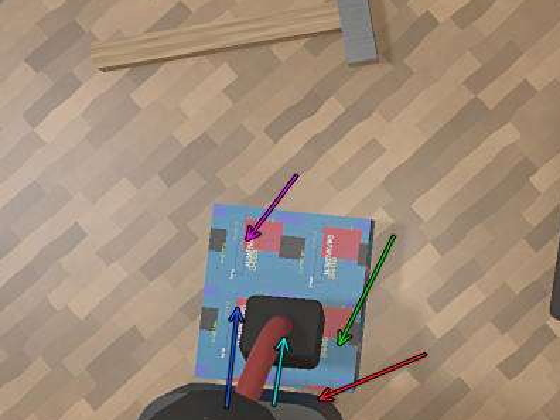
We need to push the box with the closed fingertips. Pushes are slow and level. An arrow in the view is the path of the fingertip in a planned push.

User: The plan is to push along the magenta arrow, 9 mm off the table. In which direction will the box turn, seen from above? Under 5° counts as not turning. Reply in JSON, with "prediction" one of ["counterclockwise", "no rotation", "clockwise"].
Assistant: {"prediction": "counterclockwise"}

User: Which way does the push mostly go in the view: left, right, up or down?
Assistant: down

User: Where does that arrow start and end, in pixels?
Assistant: From (296, 175) to (247, 239)
